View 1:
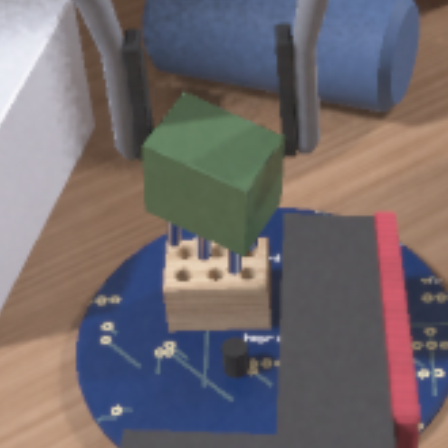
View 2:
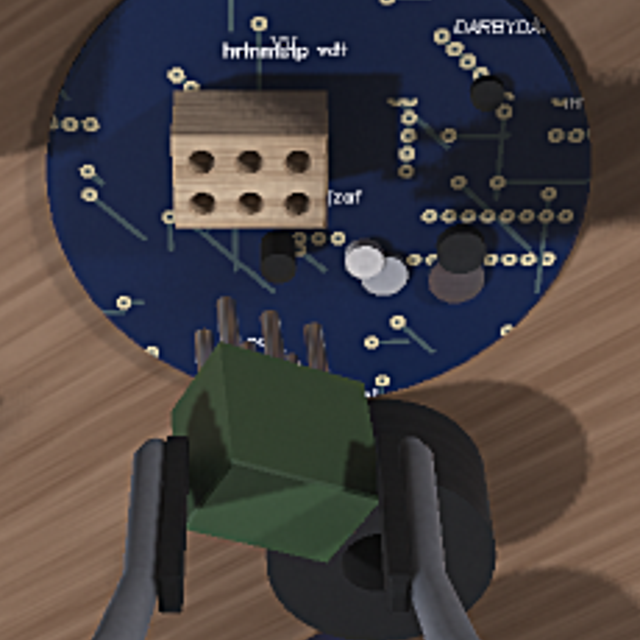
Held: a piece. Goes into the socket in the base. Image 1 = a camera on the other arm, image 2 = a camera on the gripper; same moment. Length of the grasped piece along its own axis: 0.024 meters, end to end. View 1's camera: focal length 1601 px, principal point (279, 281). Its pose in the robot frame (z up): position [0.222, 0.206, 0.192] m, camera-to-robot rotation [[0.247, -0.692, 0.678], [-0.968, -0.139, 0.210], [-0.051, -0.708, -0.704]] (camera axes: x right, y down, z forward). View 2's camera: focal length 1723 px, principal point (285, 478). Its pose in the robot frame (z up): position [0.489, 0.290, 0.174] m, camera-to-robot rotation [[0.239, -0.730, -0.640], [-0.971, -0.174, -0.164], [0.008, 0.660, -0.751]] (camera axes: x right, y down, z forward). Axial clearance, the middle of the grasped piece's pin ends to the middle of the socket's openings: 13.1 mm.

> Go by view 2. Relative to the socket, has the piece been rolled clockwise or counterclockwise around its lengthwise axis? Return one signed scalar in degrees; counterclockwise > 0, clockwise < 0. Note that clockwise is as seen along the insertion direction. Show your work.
Across its tip, its midline runs from (208, 317) to (307, 346)
Matched to the socket, that would run from (203, 336) to (313, 328)
So it's rolled about 27° clockwise
Answer: -27
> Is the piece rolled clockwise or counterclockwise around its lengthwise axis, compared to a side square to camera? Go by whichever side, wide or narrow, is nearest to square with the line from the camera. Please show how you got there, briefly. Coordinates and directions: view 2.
Across its tip, its midline runs from (208, 317) to (307, 346)
Square to the camera, that would run from (203, 339) to (313, 325)
So it's rolled about 33° clockwise
Answer: Clockwise
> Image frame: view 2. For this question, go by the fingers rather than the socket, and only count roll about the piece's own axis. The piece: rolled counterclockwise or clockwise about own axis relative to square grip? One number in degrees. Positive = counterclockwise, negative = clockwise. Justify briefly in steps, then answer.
Across its tip, its midline runs from (208, 317) to (307, 346)
Square in the fingers, that would run from (203, 336) to (313, 328)
So it's rolled about 28° clockwise
Answer: -28
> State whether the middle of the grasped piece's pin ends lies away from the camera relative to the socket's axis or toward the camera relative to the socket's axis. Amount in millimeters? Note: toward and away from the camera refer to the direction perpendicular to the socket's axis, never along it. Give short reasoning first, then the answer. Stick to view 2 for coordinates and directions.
View 2: tip at (258, 332), socket at (250, 184)
View 1: tip at (212, 243), socket at (216, 261)
Let g be the gap along the axis, d the offset away from view 2's camera, and s the offset to the right in view 2
s ≈ 1.0 mm
In view 2 it looks 15.0 mm out along the axis: 0.53 g + 0.85 d = 15.0
In view 1 it looks 2.8 mm out along the axis: 0.72 g - 0.69 d - 0.09 s = 2.8
Solving: g = 13.1 mm, d = 9.5 mm
Answer: Away, 9.5 mm
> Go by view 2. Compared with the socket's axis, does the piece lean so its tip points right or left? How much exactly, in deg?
Left, 6°
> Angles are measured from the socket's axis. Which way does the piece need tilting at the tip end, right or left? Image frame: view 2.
Right
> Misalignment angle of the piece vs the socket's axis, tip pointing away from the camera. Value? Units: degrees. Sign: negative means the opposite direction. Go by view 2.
-10
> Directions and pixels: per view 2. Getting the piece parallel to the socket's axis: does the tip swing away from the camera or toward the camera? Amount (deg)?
Away, 10°
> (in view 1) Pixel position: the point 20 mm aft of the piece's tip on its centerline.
(214, 157)
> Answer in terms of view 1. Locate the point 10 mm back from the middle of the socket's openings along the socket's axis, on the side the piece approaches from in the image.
(211, 215)
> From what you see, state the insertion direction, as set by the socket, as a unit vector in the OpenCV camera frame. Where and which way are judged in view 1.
[0.05, 0.71, 0.70]
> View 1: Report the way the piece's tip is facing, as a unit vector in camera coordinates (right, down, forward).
[-0.04, 0.57, 0.82]
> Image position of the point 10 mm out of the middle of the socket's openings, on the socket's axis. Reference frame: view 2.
(249, 237)
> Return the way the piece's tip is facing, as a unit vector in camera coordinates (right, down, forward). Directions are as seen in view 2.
[-0.10, -0.78, 0.62]
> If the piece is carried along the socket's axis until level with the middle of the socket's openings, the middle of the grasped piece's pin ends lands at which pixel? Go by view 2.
(259, 260)
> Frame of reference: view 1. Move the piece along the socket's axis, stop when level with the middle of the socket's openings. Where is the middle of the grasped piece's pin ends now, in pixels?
(219, 305)
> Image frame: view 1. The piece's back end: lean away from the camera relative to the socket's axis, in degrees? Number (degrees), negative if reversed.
-11
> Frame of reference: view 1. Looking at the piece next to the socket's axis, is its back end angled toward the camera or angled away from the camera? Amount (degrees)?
Toward, 11°
